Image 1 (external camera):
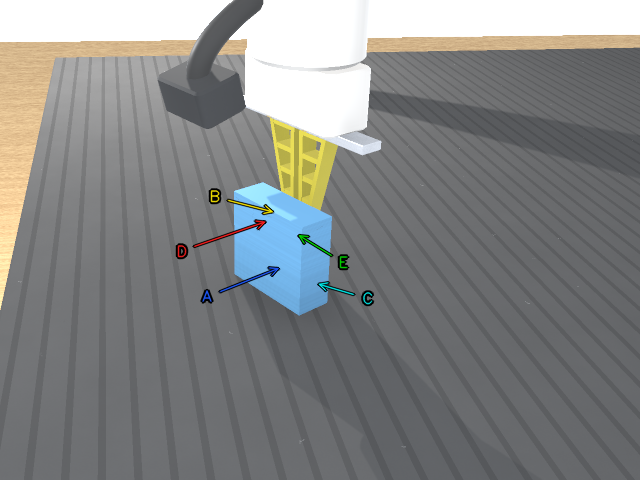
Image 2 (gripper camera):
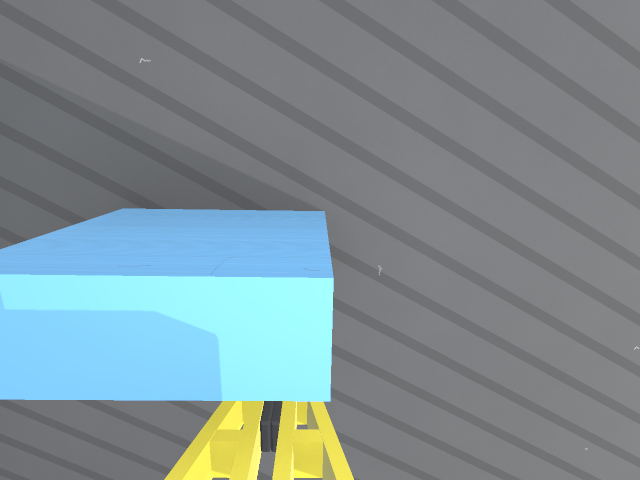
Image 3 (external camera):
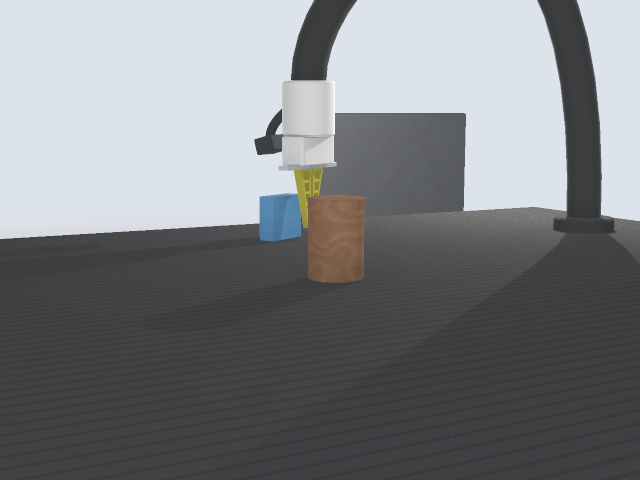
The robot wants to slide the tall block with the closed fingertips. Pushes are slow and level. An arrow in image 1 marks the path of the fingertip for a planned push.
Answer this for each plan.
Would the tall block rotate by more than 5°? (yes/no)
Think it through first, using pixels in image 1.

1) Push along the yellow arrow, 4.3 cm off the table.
Center of mass: [280, 246]
Path: [228, 200] to [272, 211]
Looking along the push, its line passes 2.0 cm left of the center of mass.
Pushing on the left turns it clockwise.
Answer: yes
